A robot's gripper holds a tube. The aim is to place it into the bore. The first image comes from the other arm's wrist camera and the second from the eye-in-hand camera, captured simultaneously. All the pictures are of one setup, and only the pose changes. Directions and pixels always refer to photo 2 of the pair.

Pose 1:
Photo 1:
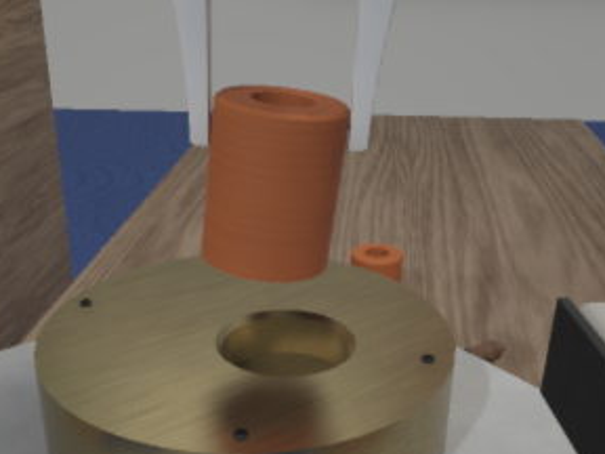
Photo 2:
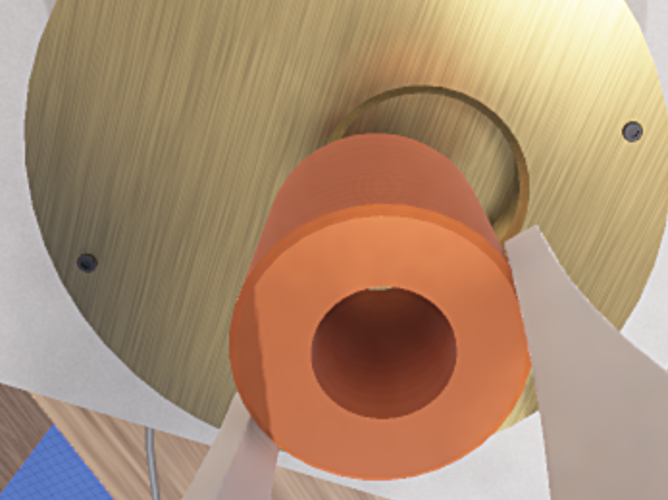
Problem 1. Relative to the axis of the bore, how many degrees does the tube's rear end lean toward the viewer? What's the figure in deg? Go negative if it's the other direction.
4
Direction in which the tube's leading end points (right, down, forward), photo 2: [-0.11, -0.35, 0.93]

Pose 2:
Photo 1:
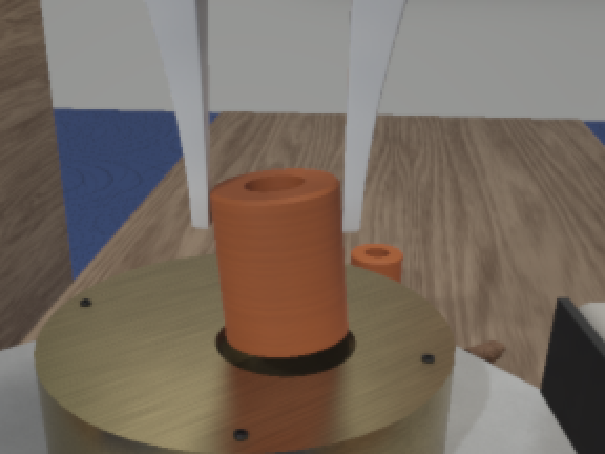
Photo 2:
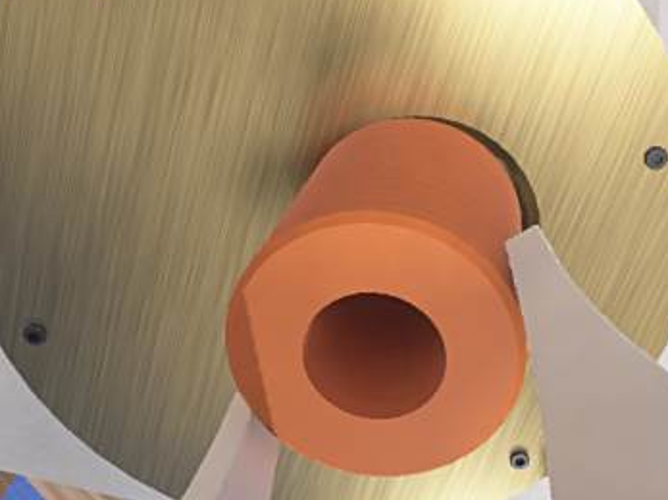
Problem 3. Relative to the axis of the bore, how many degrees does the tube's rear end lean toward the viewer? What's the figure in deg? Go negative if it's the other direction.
0
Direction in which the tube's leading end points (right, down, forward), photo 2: [0.05, -0.41, 0.91]

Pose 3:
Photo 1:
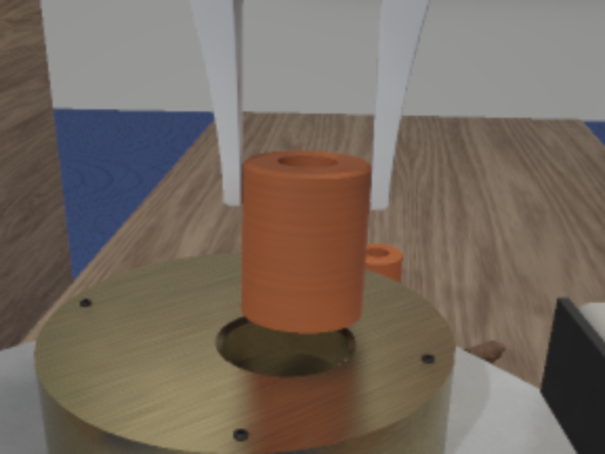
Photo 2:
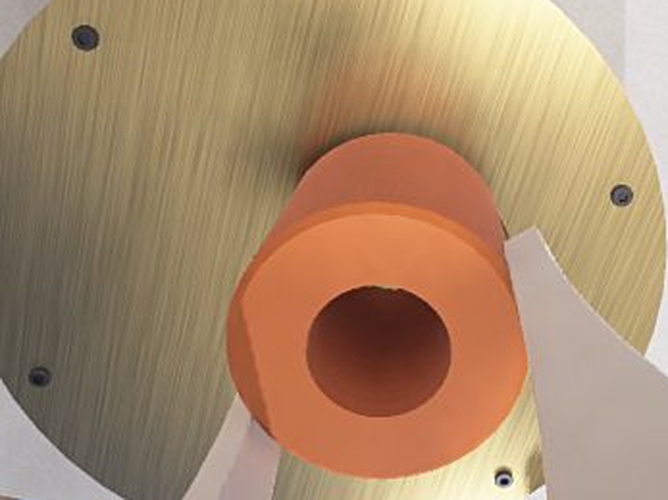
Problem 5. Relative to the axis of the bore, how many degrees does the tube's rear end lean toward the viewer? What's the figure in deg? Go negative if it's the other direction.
5
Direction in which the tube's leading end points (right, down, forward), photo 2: [-0.04, -0.35, 0.94]

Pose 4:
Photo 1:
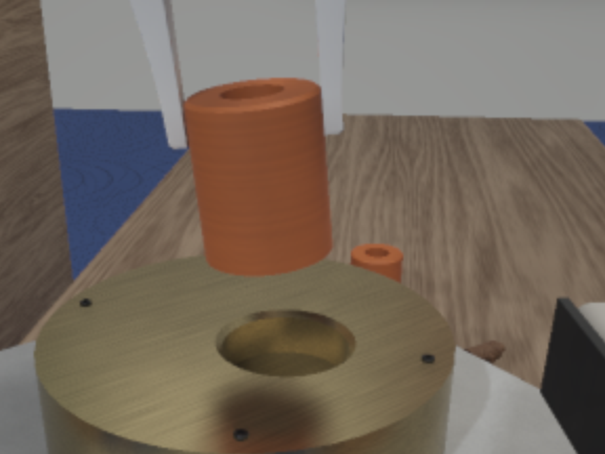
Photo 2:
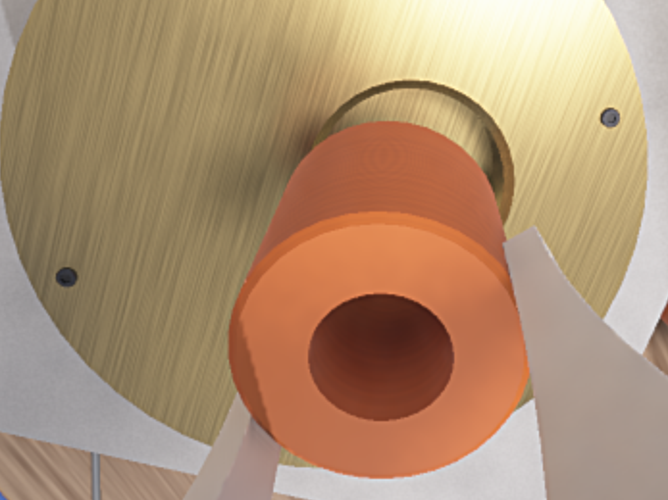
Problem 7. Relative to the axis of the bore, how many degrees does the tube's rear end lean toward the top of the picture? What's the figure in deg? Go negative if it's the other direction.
-3
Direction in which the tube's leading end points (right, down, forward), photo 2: [-0.05, -0.41, 0.91]
